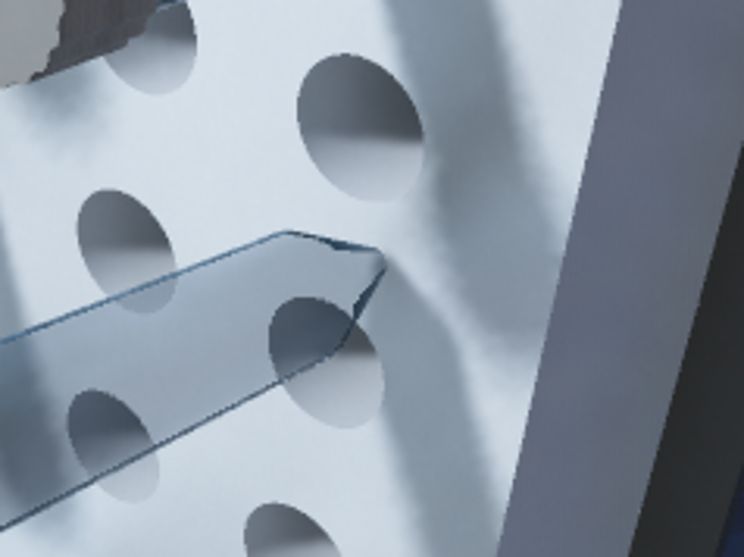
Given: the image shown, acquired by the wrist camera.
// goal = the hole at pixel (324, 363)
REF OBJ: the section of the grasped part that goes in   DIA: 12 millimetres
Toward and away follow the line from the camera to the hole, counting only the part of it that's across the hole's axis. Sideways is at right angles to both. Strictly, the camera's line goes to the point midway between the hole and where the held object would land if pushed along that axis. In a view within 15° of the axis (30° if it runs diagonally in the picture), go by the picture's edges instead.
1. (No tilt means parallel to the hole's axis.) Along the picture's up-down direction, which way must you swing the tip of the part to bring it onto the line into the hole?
Upward
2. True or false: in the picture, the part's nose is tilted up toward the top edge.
False
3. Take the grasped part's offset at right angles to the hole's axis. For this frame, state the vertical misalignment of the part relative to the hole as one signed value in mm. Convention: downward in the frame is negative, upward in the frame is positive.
+5.2 mm
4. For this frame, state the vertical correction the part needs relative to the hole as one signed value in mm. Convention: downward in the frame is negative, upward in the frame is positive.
-5.2 mm
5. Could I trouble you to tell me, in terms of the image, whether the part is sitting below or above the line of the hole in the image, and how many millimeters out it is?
Above, 5.2 mm
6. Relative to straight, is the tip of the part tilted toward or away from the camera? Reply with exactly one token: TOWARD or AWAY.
AWAY
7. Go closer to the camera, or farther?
Farther.
